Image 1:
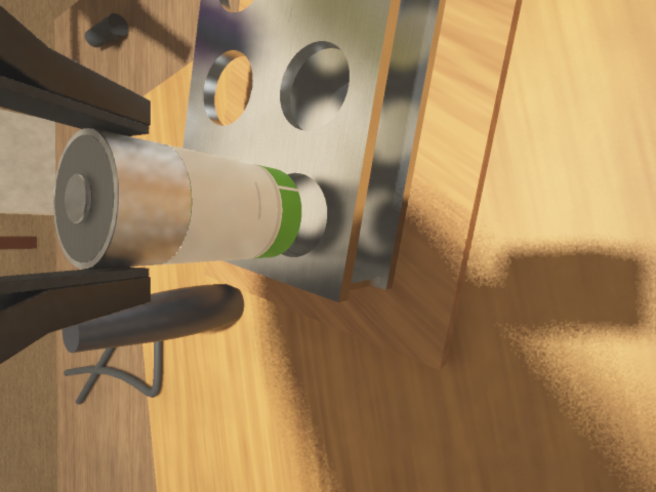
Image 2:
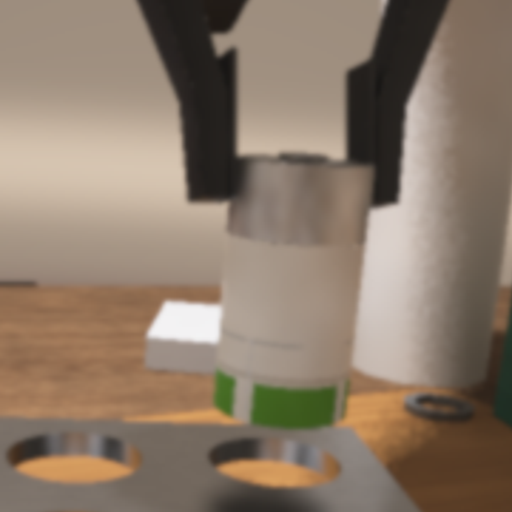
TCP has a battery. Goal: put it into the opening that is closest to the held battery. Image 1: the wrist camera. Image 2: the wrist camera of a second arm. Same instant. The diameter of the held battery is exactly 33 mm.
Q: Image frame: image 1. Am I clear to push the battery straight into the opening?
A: Yes. It's lined up and straight, so slide it straight in.
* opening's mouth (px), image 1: (292, 215)
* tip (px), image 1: (267, 213)
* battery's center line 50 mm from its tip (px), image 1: (129, 202)
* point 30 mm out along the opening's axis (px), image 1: (233, 210)
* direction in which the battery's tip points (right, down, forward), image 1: [0.55, 0.00, 0.84]
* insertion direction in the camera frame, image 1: [0.55, 0.00, 0.84]
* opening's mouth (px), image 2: (274, 460)
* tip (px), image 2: (279, 408)
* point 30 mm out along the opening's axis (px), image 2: (285, 346)
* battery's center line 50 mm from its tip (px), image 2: (298, 207)
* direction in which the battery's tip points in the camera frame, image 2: [-0.06, 0.96, 0.27]
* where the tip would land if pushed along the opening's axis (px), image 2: (274, 460)
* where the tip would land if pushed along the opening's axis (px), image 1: (292, 214)
